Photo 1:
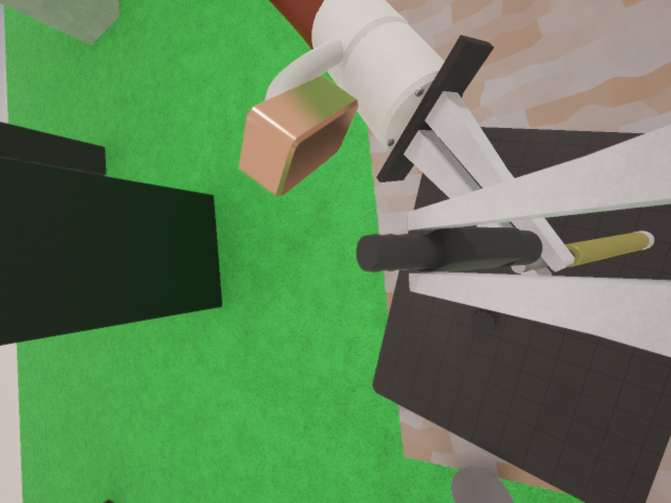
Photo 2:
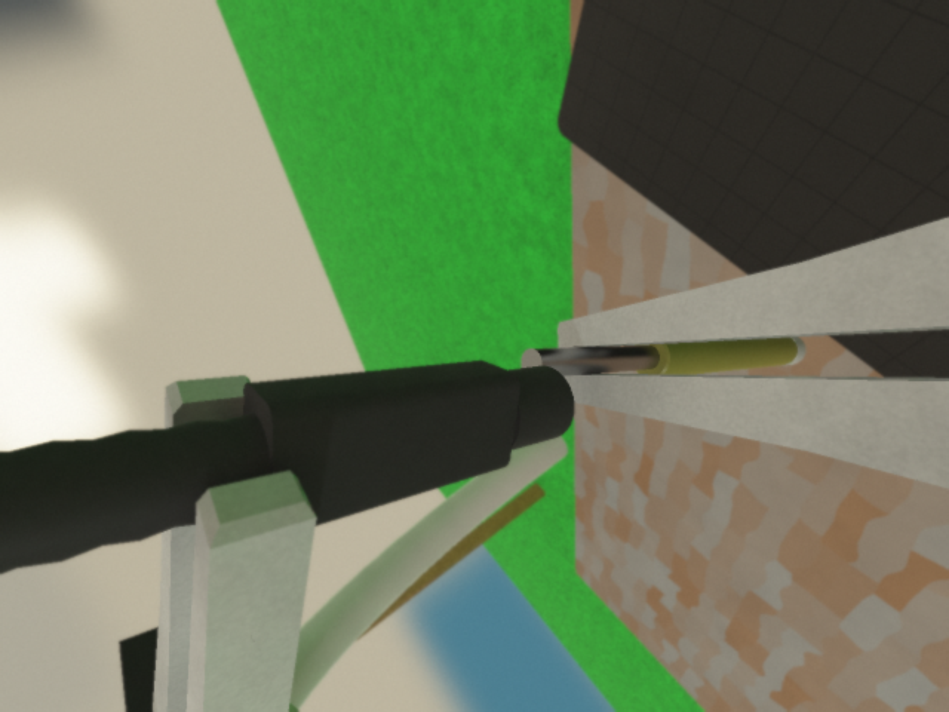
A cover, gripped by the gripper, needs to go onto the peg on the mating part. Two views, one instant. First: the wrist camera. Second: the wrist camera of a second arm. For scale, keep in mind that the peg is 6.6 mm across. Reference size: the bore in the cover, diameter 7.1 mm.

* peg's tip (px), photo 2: (531, 363)
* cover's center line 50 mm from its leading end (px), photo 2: (304, 450)
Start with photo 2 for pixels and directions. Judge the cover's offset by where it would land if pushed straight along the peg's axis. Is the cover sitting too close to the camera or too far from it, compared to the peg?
Too close
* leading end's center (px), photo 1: (524, 247)
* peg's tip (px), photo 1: (518, 266)
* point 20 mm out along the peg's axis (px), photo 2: (454, 367)
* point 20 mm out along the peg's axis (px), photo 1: (490, 271)
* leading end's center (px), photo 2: (545, 402)
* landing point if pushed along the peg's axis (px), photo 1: (525, 247)
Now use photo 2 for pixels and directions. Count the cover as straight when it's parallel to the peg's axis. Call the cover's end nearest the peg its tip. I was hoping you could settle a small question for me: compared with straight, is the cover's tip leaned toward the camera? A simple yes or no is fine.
No
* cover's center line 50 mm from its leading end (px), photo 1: (444, 250)
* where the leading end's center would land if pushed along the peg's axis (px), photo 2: (548, 401)
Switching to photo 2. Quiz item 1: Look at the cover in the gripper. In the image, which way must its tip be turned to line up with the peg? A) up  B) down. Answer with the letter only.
B
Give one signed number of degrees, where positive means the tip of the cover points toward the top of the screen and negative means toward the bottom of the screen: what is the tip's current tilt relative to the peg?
3
